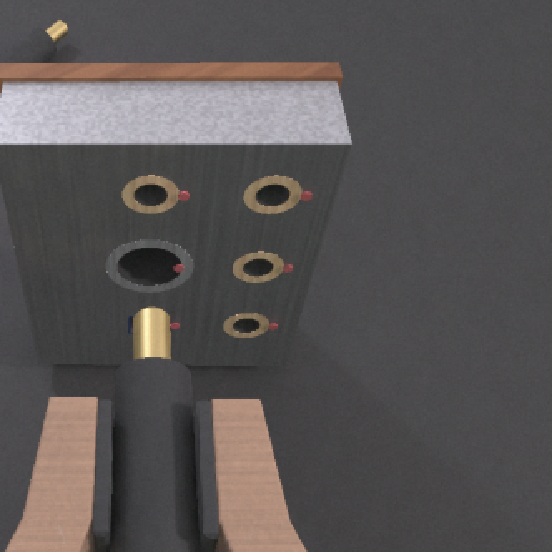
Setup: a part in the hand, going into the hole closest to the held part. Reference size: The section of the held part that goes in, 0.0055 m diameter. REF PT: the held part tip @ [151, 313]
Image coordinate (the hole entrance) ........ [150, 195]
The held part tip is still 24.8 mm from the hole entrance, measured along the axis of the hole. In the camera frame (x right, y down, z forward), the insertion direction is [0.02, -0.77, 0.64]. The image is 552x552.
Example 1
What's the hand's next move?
It's lined up and straight, so guide it straight in.
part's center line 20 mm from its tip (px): [153, 435]
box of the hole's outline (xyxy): [133, 183, 167, 206]
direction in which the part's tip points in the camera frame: [0.02, -0.76, 0.65]
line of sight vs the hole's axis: 48°
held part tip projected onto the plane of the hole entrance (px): [150, 194]
